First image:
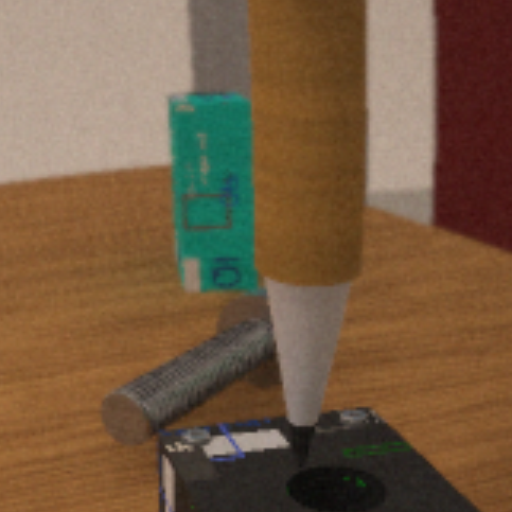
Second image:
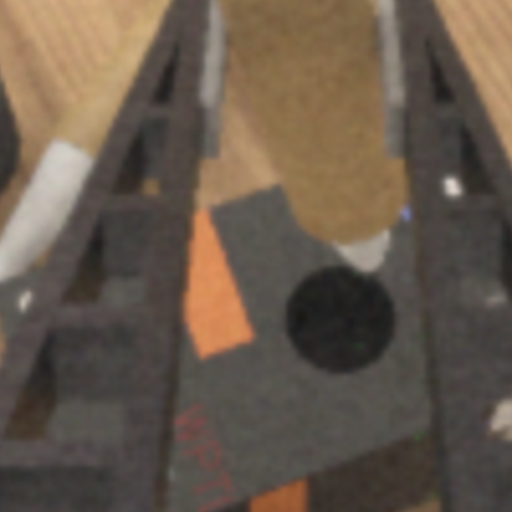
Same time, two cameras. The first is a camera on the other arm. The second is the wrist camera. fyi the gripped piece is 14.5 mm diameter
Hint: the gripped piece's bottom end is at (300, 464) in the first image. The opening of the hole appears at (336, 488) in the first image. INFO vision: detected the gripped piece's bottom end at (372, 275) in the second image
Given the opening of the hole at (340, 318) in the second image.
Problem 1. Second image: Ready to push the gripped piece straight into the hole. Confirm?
No. Swing the gripped piece's tail end 7° right, pivoting on its bottom. Shift the gripped piece 4 mm left and 6 mm to the near side. Then guide it straight in.
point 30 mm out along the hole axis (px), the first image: (346, 291)
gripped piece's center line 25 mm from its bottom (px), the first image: (307, 313)
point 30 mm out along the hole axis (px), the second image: (344, 238)
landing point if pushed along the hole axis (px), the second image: (372, 279)
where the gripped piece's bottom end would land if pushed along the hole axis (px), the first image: (300, 473)
